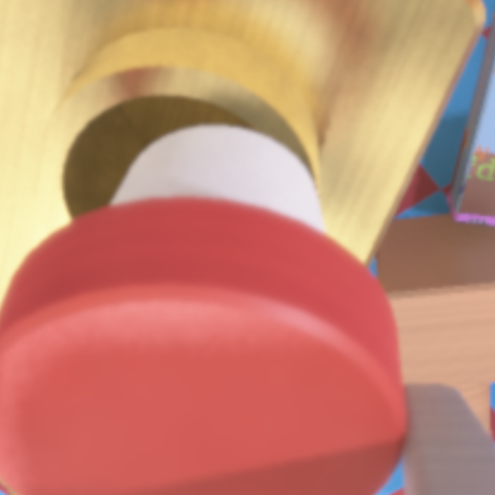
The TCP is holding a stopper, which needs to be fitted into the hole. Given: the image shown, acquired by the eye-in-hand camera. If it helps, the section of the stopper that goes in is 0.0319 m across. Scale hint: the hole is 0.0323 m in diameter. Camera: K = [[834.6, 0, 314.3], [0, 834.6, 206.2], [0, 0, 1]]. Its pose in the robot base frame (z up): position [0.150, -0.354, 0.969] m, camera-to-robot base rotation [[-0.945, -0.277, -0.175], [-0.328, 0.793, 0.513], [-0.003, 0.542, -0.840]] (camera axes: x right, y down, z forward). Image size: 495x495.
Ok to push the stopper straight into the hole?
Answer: Not yet. Tilt the stopper's back end 6° towards the camera, pivoting on its leading end. Shift the stopper 6.5 mm left and 2.7 mm away from the camera. Then guide it straight in.
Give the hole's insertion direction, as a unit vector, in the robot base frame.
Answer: [0.00, 0.00, -1.00]
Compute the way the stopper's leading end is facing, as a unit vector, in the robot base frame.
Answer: [0.04, -0.11, -0.99]
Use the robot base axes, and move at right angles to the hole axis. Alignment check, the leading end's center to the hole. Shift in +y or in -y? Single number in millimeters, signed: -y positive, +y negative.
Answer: -3.2
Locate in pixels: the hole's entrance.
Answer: (175, 197)
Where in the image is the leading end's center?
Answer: (221, 205)
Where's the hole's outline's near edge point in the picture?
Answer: (196, 98)
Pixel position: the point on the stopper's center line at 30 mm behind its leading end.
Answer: (198, 378)
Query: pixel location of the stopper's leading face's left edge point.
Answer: (125, 186)
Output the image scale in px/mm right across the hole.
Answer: 7.1
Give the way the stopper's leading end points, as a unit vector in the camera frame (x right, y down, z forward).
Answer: [0.00, -0.64, 0.77]
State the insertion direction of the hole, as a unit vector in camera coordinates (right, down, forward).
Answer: [0.00, -0.54, 0.84]
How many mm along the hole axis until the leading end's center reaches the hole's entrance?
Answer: 3.6 mm
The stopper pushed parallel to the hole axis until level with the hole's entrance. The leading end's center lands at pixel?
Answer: (224, 192)
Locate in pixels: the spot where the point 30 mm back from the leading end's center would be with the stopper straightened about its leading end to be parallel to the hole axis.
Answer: (194, 356)
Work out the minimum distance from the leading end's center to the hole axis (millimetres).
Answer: 7.0 mm
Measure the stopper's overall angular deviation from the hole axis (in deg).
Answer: 7°
